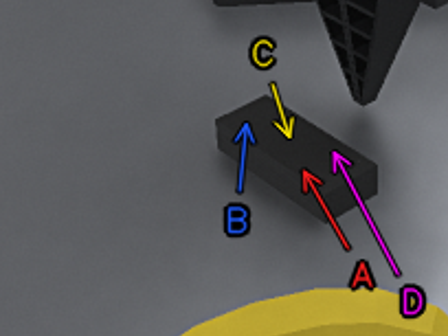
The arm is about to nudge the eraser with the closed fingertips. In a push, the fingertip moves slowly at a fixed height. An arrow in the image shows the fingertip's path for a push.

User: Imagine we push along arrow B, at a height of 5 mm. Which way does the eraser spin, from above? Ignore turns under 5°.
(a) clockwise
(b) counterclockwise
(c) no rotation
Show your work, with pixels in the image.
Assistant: The push goes from (239, 191) to (246, 124).
In the image, it goes mostly up.
The center of mass is at (294, 156).
The push's line passes left of the center of mass.
Pushing up, left of the center of mass, turns it clockwise.
Answer: a
